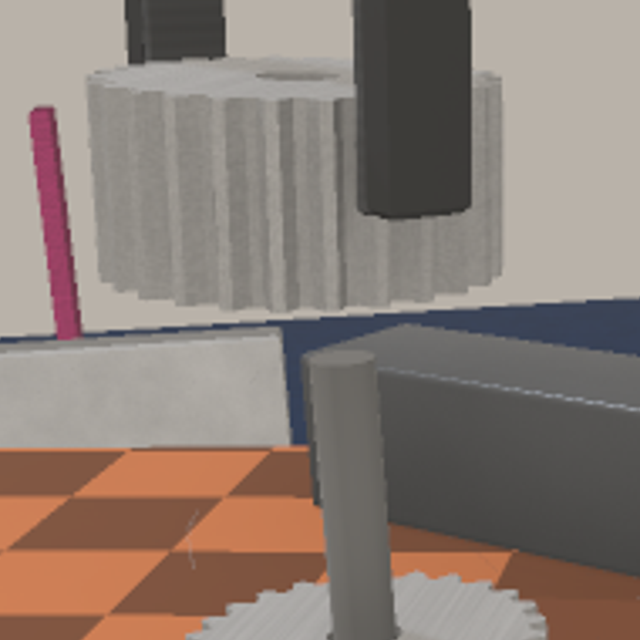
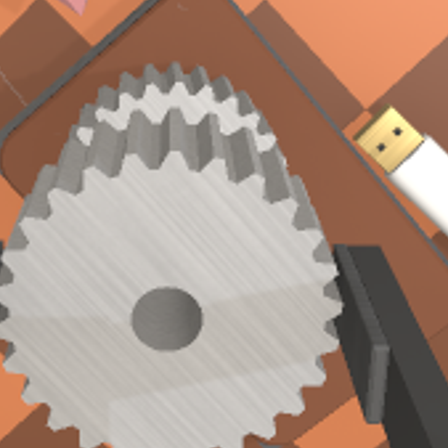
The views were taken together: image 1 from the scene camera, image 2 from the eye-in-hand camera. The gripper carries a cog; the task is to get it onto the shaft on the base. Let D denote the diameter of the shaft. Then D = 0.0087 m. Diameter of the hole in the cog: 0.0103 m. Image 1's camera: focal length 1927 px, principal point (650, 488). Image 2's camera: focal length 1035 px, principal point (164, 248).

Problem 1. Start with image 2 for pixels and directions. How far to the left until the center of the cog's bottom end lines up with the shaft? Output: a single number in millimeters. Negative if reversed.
-2.3
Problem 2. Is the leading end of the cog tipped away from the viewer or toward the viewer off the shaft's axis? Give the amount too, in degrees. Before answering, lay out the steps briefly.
If it were straight, the cog would be seen about 20° from end-on
It's seen about 22° from end-on
Its back end leans 22 - 20 = 2° away from the viewer, so its leading end points toward the viewer
=> 2° toward
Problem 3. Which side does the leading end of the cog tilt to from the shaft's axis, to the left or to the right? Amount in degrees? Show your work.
Leading end at (167, 255)
20 mm back along its center line: (167, 307)
If it were straight, that would be at (172, 303)
The difference has a component of 5.6 px to the left
At about 6.82 px/mm, that's 5.6 / 6.82 = 0.8 mm
Its back end leans asin(0.8 / 20) = 2° that way, so its leading end points to the right
=> 2° right
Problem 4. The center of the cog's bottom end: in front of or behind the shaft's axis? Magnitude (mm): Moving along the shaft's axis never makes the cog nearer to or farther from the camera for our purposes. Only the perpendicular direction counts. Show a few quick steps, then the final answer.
Image 2: leading end at (167, 255), shaft at (182, 262)
Image 1: leading end at (304, 268), shaft at (342, 357)
Let g be the gap along the axis, d the offset away from image 2's camera, and s the offset to the right in image 2
s ≈ -2.3 mm
In image 2 it looks -1.4 mm out along the axis: 0.35 g + 0.93 d + 0.02 s = -1.4
In image 1 it looks 11.5 mm out along the axis: 0.97 g + 0.14 d + 0.19 s = 11.5
Solving: g = 13.2 mm, d = -6.4 mm
=> 6.4 mm in front
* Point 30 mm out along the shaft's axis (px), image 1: (323, 127)
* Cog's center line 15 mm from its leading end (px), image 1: (300, 149)
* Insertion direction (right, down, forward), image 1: [0.03, 0.95, 0.30]
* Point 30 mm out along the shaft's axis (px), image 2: (191, 332)
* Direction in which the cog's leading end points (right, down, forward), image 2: [0.01, -0.37, 0.93]
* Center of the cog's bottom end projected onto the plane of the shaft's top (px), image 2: (165, 230)
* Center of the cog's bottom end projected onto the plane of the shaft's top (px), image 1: (313, 370)
